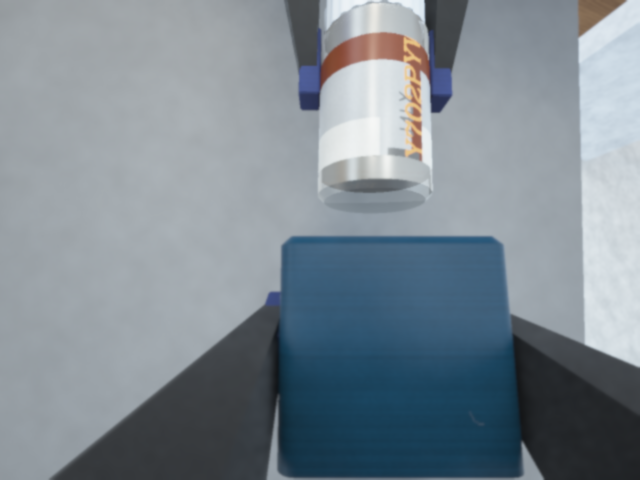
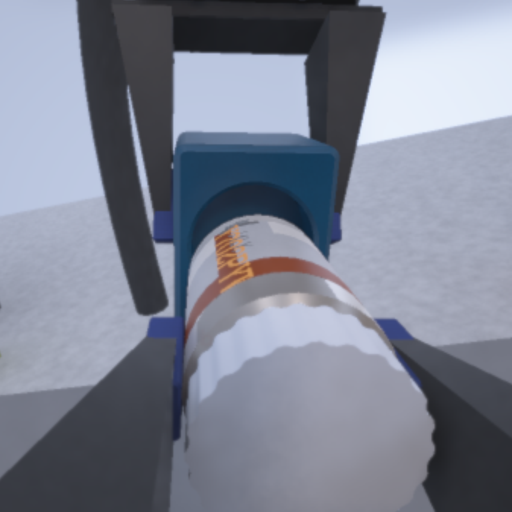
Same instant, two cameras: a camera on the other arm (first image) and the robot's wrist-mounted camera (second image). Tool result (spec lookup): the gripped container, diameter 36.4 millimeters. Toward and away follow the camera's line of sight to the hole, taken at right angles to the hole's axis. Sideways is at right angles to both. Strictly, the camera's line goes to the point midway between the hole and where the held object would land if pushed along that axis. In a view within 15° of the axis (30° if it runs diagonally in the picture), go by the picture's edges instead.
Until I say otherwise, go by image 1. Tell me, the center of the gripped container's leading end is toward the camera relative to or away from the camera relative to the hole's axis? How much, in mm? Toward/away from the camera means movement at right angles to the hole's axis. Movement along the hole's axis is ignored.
away, 3.8 mm

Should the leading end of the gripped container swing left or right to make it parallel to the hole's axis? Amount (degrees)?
right, 1.4 degrees
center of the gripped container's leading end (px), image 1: (373, 202)
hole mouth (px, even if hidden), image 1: (371, 251)
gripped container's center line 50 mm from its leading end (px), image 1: (373, 62)
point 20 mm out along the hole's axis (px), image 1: (370, 188)
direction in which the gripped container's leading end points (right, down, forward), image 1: [-0.02, 0.99, -0.13]
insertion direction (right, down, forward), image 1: [0.00, 0.99, -0.15]
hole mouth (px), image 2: (253, 247)
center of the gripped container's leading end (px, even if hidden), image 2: (254, 277)
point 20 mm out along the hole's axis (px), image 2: (262, 270)
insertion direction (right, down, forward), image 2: [-0.04, -0.32, 0.95]
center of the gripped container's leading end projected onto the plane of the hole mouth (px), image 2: (247, 258)
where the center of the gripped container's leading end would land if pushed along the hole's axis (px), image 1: (374, 252)

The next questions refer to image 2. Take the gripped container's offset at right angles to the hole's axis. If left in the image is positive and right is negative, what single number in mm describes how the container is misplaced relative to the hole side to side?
+2.8 mm
